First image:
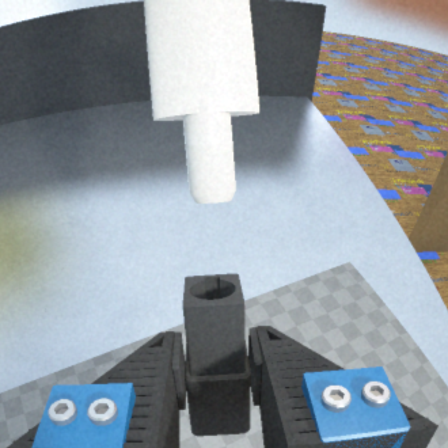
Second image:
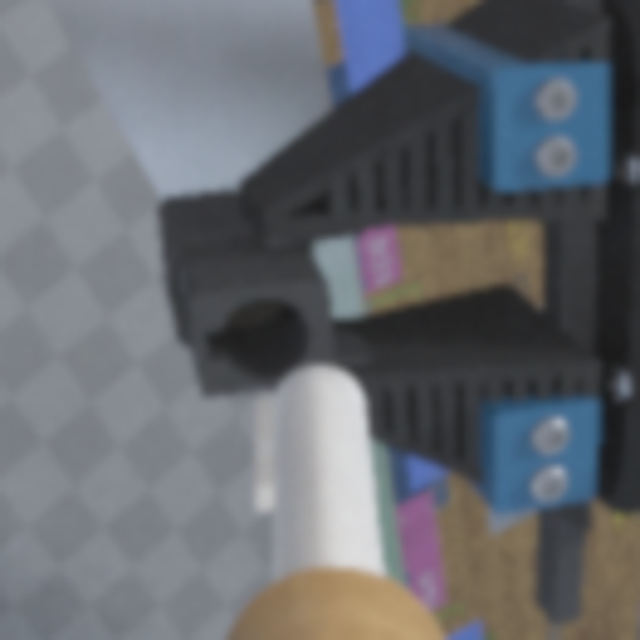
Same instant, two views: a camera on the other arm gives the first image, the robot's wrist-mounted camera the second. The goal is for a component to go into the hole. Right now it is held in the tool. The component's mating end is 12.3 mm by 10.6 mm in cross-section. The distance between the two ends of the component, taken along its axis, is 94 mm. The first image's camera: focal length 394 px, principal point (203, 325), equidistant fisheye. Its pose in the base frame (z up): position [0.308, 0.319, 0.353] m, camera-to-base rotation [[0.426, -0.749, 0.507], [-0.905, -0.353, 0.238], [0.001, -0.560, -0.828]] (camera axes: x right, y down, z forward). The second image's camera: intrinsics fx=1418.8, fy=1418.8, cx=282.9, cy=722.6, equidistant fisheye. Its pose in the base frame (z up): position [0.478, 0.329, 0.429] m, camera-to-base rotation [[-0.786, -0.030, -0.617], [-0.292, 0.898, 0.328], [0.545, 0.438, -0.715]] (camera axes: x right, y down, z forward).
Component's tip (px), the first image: (213, 201)
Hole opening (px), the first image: (212, 289)
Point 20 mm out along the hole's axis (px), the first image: (208, 214)
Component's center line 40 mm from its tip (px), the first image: (199, 35)
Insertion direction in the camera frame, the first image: [0.07, 0.85, 0.52]
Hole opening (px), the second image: (264, 339)
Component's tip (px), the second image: (317, 399)
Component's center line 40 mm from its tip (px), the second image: (329, 582)
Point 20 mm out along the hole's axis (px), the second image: (287, 399)
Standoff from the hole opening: 24.0 mm
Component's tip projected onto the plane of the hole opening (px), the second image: (287, 327)
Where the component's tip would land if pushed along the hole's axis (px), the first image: (218, 294)

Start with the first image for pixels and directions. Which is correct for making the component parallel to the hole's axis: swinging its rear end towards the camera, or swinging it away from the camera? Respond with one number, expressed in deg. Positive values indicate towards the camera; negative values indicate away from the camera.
+8.2

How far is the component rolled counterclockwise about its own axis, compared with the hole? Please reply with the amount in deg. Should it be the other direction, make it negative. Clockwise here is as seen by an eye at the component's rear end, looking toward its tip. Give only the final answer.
+0.1

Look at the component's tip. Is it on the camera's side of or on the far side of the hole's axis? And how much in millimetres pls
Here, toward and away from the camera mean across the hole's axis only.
Camera's side, 3.1 mm

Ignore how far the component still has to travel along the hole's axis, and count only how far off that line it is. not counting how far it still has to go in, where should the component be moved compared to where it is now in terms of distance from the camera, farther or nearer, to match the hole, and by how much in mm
farther, 3.1 mm
